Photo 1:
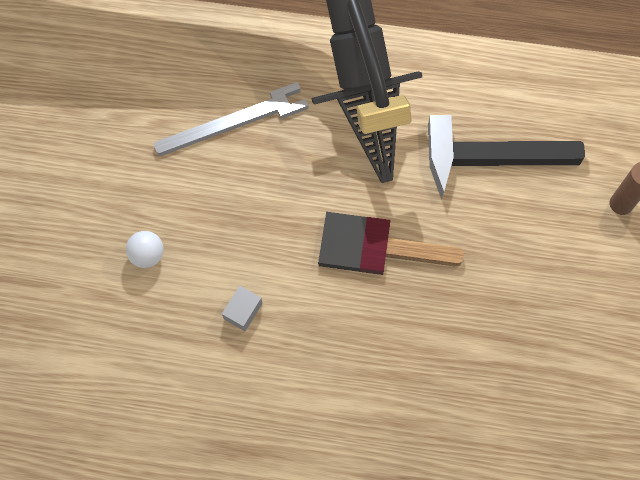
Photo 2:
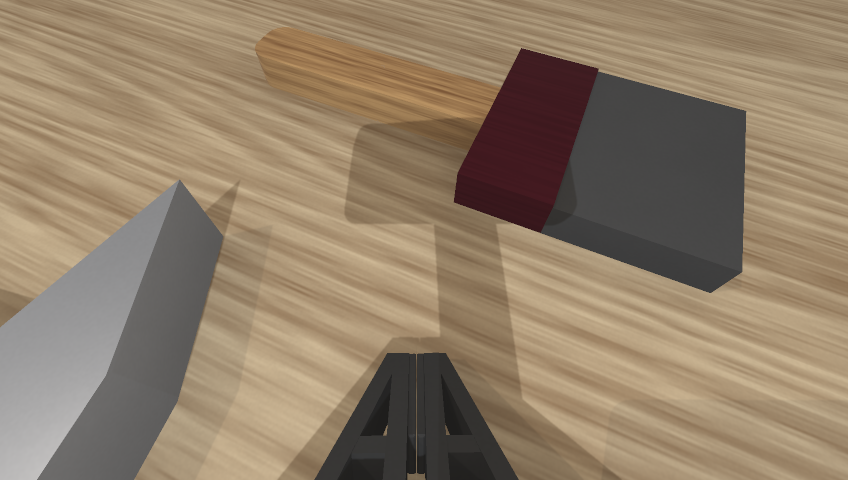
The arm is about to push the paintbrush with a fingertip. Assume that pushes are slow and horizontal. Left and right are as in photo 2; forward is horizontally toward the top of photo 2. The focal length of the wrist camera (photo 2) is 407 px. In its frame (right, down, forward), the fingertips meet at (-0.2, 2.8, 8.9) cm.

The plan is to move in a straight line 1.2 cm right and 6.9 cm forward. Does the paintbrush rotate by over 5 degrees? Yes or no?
Yes
